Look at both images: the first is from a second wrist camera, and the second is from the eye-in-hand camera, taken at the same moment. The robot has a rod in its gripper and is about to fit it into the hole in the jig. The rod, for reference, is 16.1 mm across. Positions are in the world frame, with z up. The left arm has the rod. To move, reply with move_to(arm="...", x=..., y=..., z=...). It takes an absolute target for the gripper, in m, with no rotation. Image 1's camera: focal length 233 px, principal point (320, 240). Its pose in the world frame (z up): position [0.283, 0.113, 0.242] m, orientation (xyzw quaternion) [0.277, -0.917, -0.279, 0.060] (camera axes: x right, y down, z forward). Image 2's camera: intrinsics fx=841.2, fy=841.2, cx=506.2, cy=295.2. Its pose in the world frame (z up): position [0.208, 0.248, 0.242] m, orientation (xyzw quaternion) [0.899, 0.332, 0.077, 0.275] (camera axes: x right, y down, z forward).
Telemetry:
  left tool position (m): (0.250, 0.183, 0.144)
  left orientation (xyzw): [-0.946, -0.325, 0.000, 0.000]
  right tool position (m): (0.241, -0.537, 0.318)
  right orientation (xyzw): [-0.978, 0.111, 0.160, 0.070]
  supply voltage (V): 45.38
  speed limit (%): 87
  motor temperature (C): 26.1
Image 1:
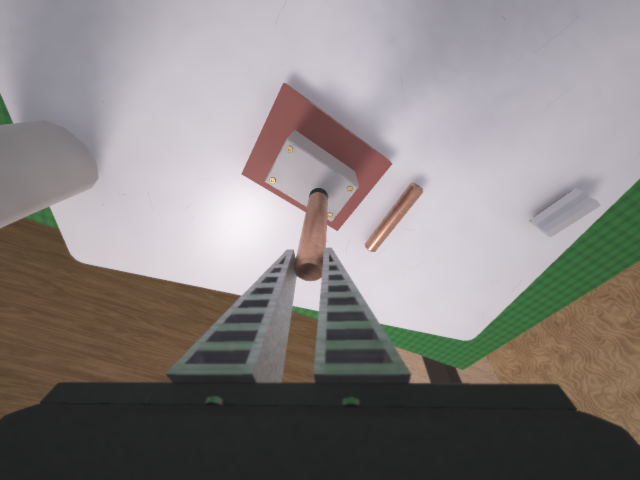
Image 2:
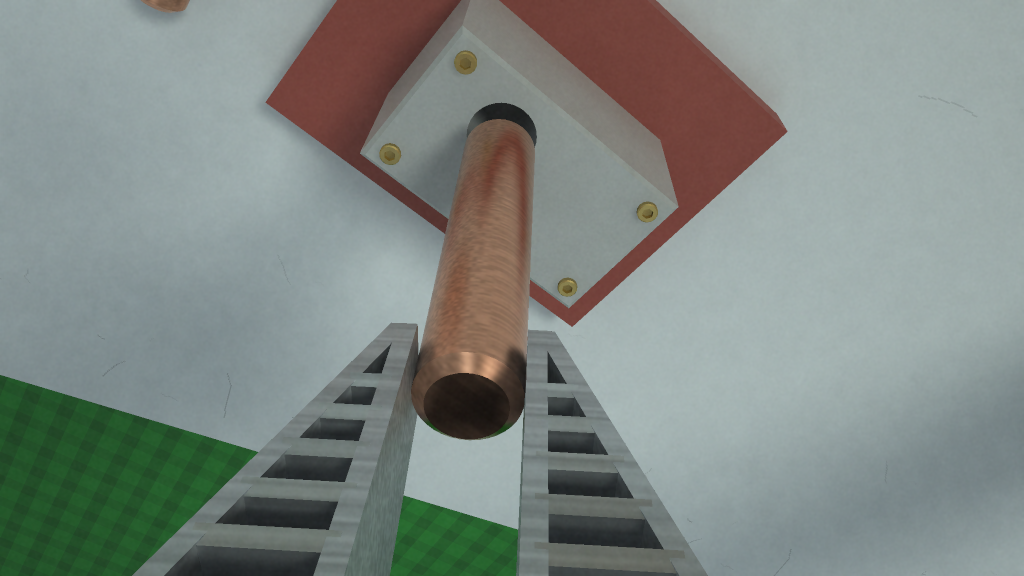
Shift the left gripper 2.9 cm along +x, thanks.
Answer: move_to(arm="left", x=0.279, y=0.183, z=0.144)
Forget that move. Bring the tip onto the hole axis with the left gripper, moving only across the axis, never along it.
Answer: move_to(arm="left", x=0.250, y=0.183, z=0.144)
